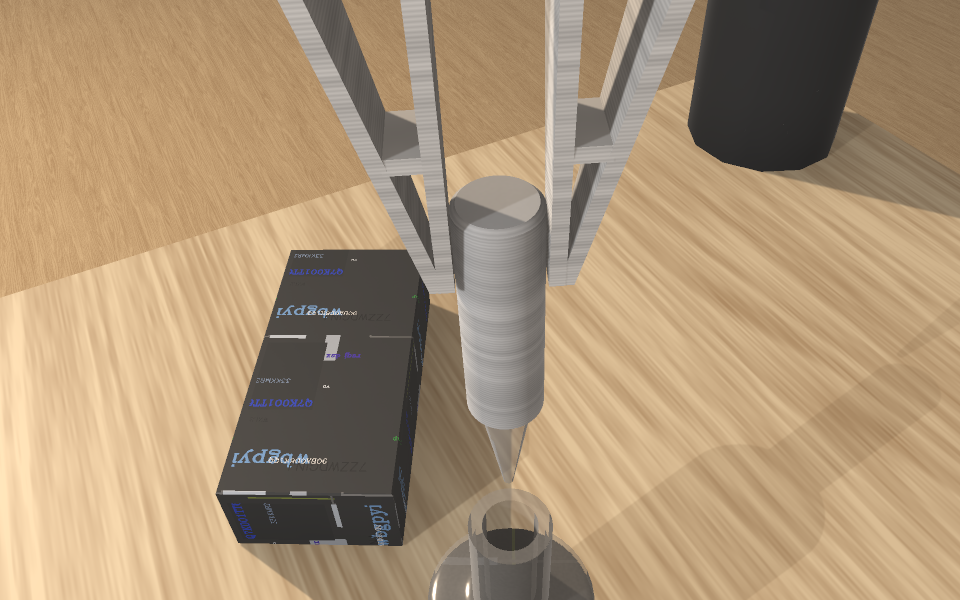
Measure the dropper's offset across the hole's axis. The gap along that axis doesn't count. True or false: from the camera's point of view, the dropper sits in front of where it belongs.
False
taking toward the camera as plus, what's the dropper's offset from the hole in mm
-10.7 mm
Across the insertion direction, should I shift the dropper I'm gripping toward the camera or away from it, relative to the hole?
I should shift it toward the camera.
